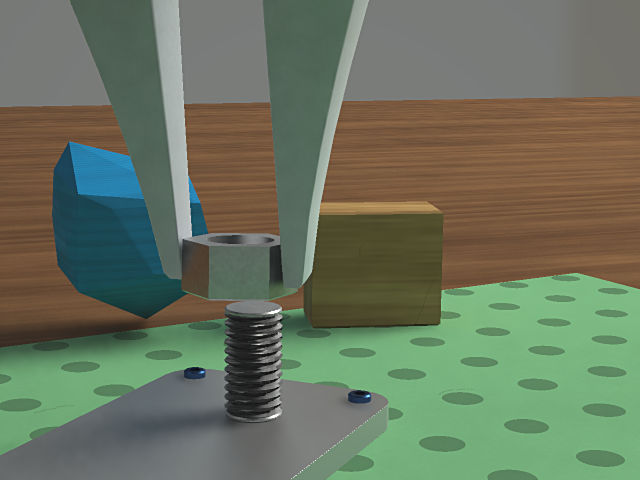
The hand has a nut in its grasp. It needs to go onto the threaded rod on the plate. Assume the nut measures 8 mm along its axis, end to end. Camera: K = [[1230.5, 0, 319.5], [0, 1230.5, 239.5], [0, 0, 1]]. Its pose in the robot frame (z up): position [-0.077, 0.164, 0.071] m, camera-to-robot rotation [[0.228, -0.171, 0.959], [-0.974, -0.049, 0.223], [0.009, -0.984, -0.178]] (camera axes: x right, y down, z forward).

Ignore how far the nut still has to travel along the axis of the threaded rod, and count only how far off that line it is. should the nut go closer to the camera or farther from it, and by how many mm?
farther from the camera, 7.8 mm
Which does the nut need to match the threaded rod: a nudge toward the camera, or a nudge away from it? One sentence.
It needs a nudge away from the camera.
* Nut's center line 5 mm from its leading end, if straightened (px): (239, 261)
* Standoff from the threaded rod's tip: 4.3 mm
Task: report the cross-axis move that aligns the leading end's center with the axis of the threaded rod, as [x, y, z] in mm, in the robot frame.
[8.1, 0.1, 0.0]
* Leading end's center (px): (239, 292)
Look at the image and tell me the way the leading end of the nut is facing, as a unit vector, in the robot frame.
[-0.05, 0.00, -1.00]
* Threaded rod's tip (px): (253, 306)
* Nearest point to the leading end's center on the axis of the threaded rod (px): (253, 281)
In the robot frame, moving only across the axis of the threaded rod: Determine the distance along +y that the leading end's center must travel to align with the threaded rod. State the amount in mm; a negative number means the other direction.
+0.1
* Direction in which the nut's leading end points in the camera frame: [-0.02, 0.99, 0.13]
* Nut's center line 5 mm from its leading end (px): (240, 261)
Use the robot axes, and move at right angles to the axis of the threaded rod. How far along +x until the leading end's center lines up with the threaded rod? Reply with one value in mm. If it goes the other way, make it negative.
+8.1
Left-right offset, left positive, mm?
2.3 mm
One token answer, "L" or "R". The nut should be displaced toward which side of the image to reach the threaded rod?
R
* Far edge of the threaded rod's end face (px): (253, 300)
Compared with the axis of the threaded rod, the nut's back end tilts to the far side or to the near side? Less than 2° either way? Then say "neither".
Far side
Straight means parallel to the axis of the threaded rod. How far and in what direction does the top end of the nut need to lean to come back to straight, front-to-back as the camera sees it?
3° toward the camera
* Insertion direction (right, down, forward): [-0.01, 0.98, 0.18]
